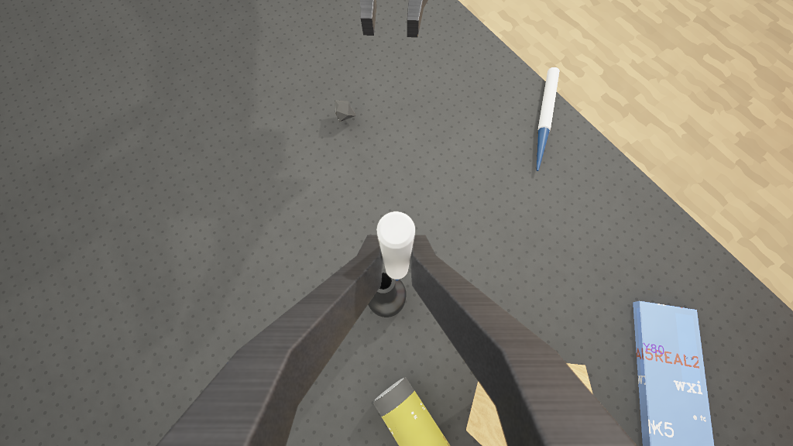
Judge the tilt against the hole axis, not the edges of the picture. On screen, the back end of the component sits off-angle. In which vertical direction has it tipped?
Down

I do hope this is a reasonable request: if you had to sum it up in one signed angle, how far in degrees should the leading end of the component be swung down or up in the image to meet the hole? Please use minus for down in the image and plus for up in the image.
-4°

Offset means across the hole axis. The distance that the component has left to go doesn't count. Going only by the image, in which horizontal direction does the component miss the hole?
Rightward

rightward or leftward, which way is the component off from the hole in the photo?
rightward

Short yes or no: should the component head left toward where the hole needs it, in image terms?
Yes
